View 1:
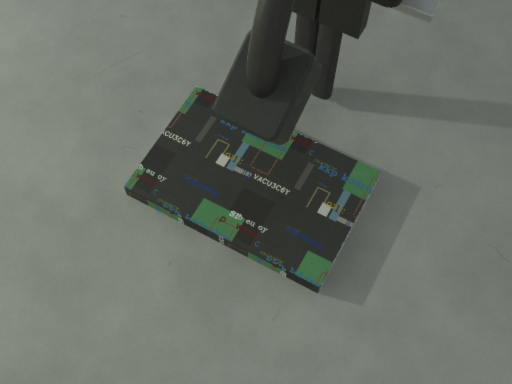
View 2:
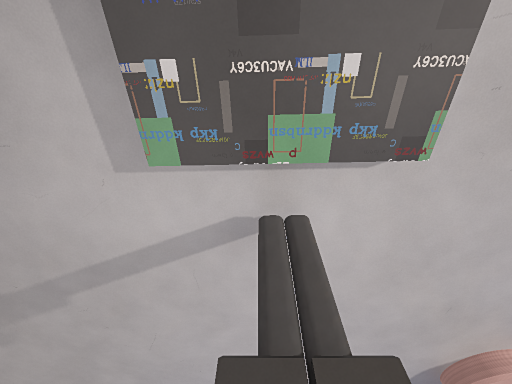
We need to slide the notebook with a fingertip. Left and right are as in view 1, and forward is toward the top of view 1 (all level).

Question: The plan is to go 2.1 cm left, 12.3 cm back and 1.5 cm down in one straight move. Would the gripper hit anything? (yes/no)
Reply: yes
